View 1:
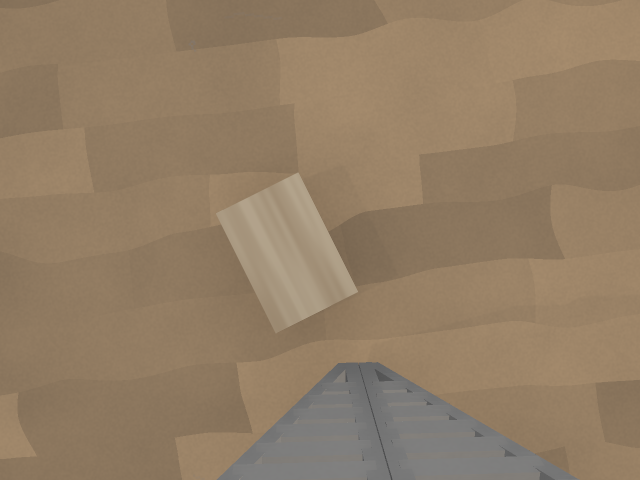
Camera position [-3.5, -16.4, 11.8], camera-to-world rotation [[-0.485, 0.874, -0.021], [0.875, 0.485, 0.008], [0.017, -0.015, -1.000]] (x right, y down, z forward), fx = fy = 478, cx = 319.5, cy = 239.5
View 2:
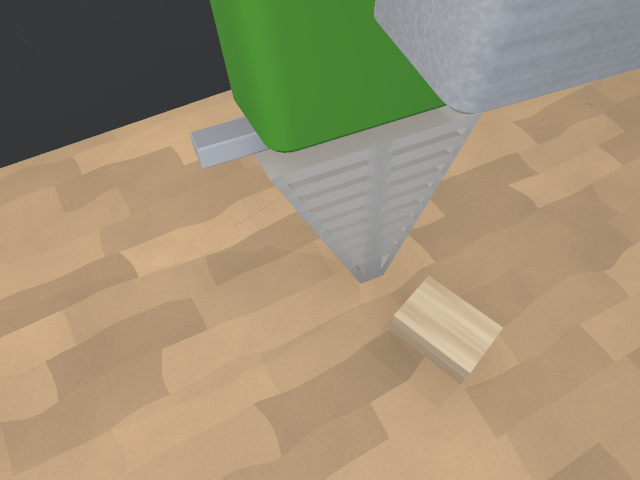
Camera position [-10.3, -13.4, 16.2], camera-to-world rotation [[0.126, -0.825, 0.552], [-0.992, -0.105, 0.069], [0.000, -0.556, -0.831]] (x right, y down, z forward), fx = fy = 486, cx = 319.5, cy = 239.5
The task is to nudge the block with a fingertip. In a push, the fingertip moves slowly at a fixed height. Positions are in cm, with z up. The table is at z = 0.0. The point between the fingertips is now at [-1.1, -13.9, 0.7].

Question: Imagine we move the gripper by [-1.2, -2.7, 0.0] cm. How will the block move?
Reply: It slides, and turns clockwise by about 25° (seen from above).

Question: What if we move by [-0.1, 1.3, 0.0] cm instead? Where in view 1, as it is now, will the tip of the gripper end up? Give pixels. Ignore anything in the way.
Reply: [407, 416]

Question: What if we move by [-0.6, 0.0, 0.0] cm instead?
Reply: [370, 367]
